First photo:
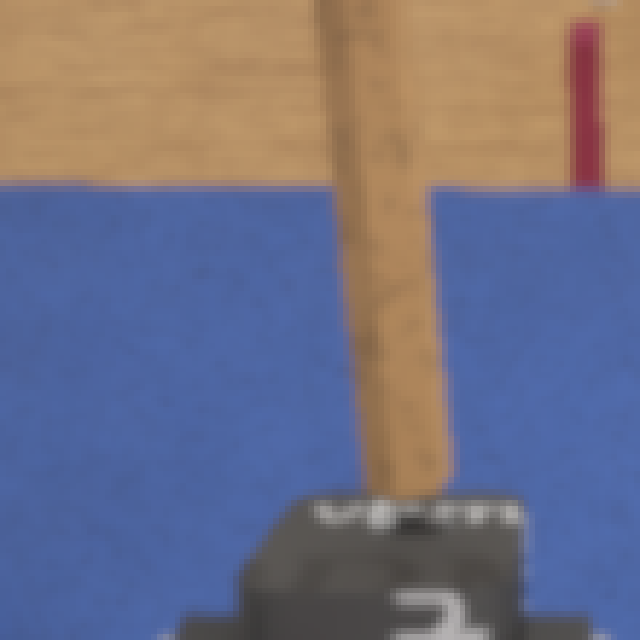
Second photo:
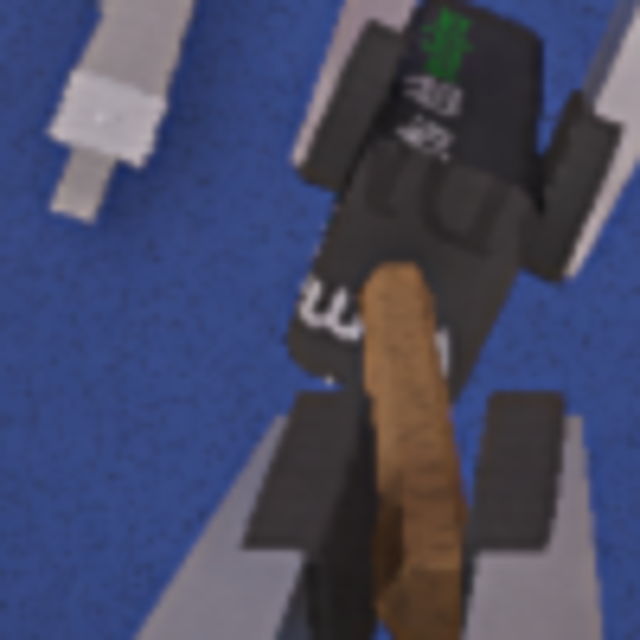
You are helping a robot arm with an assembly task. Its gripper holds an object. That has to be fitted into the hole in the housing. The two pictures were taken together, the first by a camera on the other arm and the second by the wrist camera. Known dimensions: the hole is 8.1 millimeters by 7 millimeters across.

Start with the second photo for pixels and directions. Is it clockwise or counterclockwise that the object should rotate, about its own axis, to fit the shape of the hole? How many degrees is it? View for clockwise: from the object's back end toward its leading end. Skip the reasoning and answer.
clockwise, 19°
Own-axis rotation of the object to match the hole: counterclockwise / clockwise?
clockwise
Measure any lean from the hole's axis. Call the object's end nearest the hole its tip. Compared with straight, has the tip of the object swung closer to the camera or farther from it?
farther
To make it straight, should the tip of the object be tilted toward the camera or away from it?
The tip should be tilted 9° toward the camera.
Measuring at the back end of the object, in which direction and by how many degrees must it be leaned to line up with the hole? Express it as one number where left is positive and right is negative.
+6°
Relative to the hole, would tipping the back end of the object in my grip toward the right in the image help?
No
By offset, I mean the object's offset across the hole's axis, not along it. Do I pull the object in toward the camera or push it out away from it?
Push it out away from the camera, 3.5 mm.
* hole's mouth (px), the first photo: (414,523)
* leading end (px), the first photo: (409,485)
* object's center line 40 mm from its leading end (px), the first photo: (363,17)
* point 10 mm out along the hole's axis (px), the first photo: (413,409)
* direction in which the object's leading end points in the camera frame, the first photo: [0.07, 0.98, 0.20]
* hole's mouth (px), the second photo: (387,304)
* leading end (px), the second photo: (396,293)
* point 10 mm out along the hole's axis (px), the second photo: (378,343)
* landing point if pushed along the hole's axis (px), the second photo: (399,278)
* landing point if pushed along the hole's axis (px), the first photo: (409,534)
